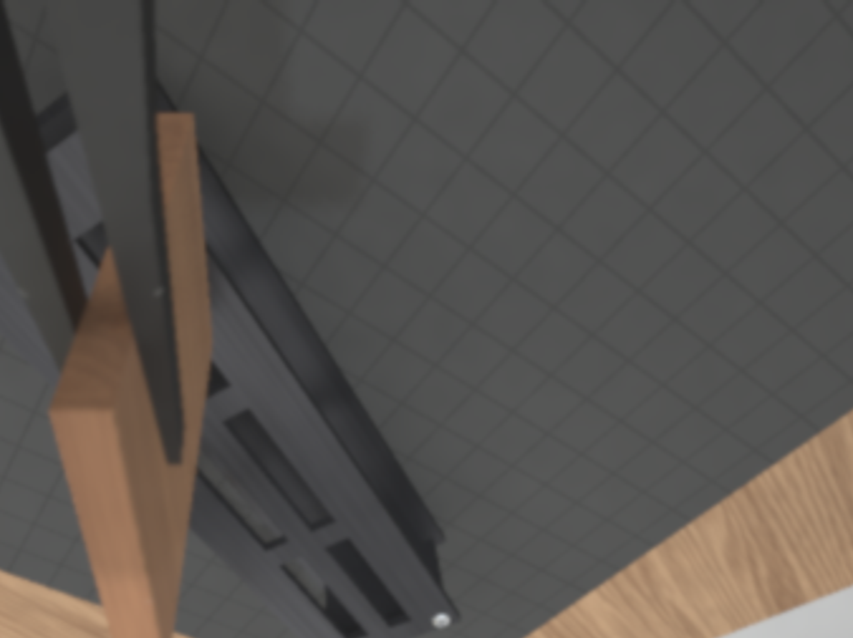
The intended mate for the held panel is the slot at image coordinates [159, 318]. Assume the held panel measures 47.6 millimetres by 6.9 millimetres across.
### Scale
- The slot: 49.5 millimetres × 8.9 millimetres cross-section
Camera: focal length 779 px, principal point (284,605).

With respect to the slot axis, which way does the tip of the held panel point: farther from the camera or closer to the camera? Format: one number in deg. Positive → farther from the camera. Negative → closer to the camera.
+2
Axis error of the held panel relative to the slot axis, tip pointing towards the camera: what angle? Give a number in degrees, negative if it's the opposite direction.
-2
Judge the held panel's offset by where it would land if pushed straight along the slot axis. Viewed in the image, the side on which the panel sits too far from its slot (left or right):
Right
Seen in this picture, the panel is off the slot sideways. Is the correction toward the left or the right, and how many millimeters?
Toward the left, 3.5 mm
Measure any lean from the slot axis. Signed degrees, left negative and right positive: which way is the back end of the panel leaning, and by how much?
-2°
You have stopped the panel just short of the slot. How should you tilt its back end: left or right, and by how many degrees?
Right, 2°
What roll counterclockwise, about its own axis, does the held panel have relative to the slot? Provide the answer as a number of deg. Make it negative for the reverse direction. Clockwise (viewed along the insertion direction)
-30
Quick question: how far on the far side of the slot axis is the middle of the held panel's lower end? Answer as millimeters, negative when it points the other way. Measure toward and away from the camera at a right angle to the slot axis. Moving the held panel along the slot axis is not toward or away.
-23.2
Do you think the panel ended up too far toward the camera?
Yes
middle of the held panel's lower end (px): (187,240)
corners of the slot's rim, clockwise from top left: (73,240), (104,218), (232,385), (204,400)
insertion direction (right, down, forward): [-0.01, -0.77, 0.64]
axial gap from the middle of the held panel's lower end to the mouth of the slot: 5.7 mm
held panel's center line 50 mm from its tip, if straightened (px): (167,376)
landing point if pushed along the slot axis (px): (189,227)
